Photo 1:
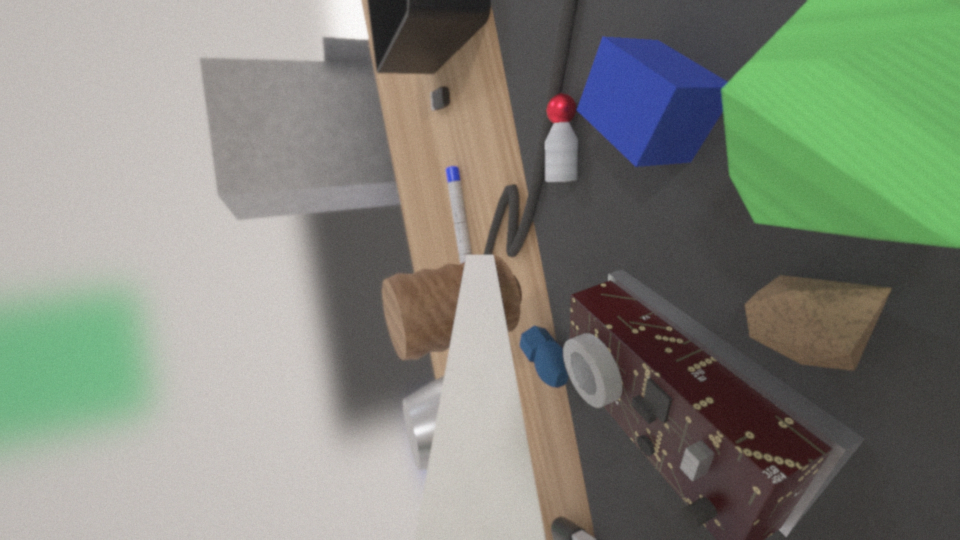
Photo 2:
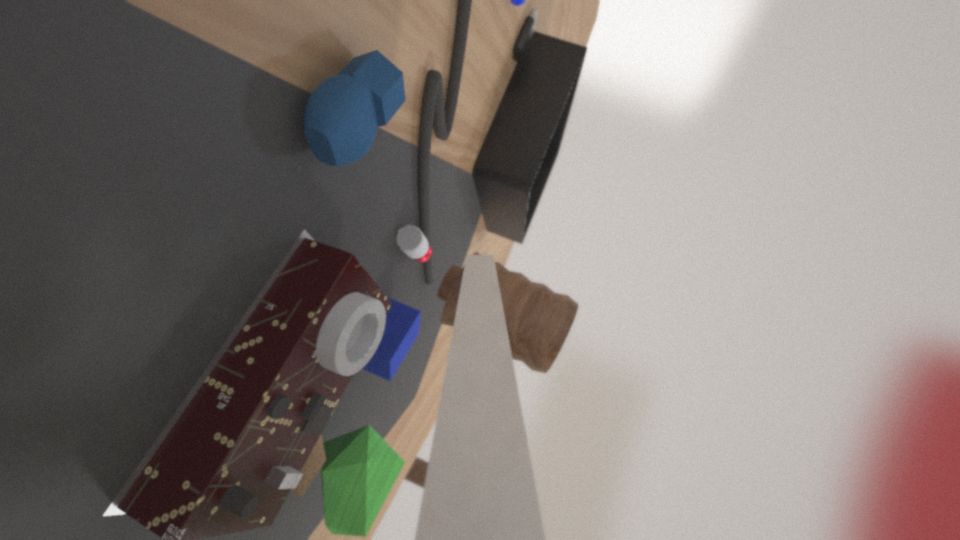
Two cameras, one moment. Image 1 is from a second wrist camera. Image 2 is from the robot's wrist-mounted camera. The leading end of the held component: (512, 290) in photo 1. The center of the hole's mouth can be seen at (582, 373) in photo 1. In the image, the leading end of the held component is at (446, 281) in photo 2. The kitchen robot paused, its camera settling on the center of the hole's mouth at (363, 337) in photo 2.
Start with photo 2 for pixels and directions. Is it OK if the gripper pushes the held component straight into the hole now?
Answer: No. Swing the held component's back end 6.8° up in the image and 7.9° closer to the camera, pivoting on its tip. Shift the held component 28 mm down in the image and 28 mm closer to the camera. Then guide it straight in.
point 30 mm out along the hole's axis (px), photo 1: (508, 405)
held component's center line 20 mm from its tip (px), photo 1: (467, 301)
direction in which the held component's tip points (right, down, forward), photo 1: [0.89, -0.19, 0.41]
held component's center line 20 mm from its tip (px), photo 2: (492, 303)
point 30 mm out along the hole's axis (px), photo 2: (447, 371)
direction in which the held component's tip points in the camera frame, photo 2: [-0.89, -0.43, 0.15]
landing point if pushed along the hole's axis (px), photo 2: (425, 273)
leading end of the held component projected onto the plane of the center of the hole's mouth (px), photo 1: (533, 283)
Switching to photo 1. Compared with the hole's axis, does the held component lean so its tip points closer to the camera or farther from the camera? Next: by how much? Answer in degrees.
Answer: 9.9° farther
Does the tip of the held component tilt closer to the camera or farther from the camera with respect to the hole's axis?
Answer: farther
